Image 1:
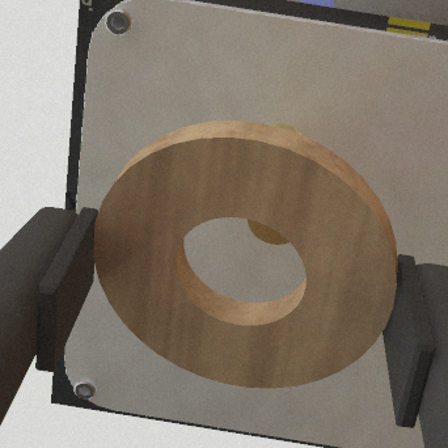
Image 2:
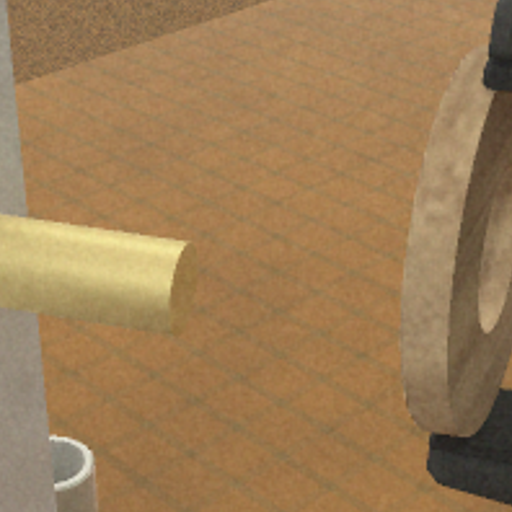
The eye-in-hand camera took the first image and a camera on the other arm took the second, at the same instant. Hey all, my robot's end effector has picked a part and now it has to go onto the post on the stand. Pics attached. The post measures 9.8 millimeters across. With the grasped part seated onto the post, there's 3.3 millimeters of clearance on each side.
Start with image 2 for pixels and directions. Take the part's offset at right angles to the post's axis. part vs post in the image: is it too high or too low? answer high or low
high
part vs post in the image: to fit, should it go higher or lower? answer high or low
low
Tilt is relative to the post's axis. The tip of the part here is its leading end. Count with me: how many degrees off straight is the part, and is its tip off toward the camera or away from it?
10 degrees, away from the camera.
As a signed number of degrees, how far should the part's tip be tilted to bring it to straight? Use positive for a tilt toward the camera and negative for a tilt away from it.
+10°
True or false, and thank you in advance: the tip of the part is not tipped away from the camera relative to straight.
False
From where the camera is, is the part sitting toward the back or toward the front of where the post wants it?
back
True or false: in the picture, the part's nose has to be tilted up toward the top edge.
True
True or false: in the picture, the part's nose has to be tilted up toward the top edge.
True
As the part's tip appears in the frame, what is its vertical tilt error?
Tip tilted down
